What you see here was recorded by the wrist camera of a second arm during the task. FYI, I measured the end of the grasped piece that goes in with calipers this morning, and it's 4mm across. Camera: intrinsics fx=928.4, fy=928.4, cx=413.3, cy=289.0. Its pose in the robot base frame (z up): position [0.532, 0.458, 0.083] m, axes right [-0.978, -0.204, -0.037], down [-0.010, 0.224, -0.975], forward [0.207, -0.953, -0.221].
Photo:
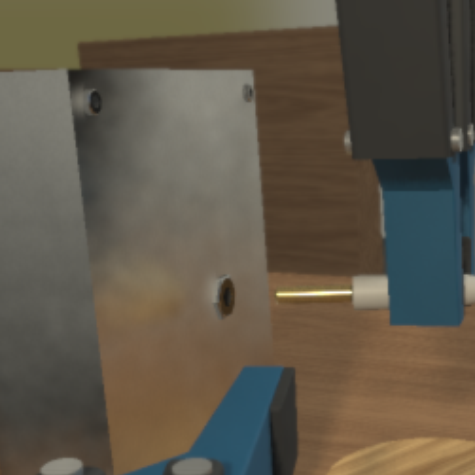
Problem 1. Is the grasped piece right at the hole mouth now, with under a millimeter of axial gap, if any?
no

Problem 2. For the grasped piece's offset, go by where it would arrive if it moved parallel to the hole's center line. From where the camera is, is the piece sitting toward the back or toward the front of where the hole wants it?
back

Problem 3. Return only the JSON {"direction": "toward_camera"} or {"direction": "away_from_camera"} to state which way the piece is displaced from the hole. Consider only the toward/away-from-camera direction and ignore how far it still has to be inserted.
{"direction": "away_from_camera"}
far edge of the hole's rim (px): [231, 296]
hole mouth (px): [227, 296]

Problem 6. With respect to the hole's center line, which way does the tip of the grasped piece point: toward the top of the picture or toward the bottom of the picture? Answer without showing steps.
down

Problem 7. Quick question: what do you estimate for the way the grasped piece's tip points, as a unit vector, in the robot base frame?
[0.98, 0.20, 0.01]
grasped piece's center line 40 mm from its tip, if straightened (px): [447, 297]
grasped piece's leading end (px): [275, 295]
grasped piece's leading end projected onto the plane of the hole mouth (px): [230, 294]

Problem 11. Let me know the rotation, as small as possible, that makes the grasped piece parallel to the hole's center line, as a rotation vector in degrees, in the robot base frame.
[0, 0, -11]
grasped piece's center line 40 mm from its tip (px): [450, 290]
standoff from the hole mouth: 11.1 mm

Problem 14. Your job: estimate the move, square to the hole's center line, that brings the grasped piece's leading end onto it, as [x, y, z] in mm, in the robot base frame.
[0.0, 1.8, 0.0]
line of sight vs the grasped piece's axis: 81 degrees

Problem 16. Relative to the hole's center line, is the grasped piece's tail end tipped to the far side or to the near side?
far side

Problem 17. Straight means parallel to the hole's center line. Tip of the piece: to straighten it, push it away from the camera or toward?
Away
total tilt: 11 degrees
